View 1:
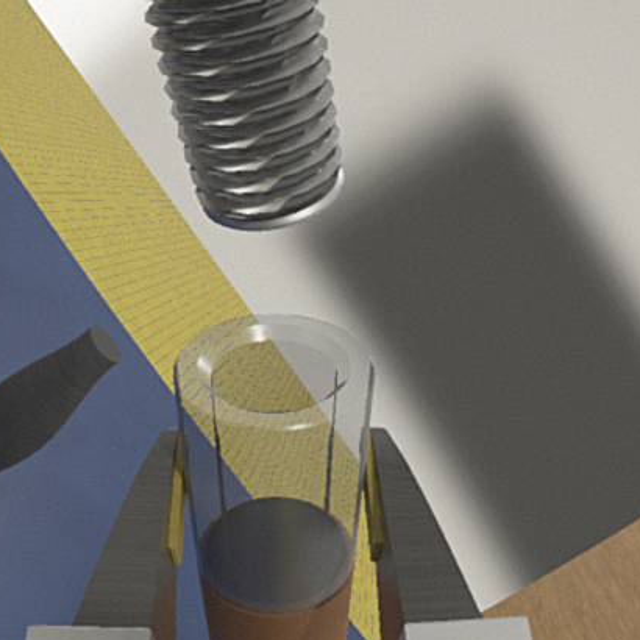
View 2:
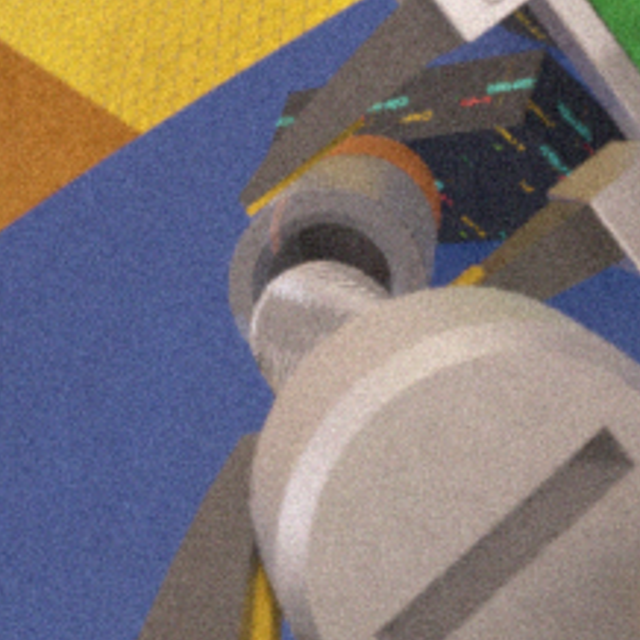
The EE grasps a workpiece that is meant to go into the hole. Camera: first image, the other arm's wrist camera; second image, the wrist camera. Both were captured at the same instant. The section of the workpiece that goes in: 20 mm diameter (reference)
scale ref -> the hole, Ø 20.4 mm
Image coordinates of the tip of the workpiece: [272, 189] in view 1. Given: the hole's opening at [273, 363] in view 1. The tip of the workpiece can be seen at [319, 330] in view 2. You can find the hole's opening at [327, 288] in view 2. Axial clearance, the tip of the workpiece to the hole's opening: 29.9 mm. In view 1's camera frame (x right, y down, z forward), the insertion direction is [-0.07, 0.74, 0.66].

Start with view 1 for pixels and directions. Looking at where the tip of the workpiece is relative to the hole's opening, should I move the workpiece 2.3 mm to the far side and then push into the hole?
No. Tilt the workpiece's tail end 11° right and 14° to the far side, pivoting on its leading end. Then make that move, and push it straight in.
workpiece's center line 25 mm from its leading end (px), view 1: [235, 18]
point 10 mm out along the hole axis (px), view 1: [274, 309]
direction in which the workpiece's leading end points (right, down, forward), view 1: [0.09, 0.55, 0.83]
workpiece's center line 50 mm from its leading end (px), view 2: [418, 447]
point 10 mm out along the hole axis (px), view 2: [320, 303]
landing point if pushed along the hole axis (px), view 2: [340, 282]
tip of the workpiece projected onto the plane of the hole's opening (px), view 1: [270, 372]
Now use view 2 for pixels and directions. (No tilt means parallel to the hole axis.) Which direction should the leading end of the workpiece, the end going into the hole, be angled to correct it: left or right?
right
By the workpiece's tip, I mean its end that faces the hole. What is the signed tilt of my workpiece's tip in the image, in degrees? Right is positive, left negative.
-18°
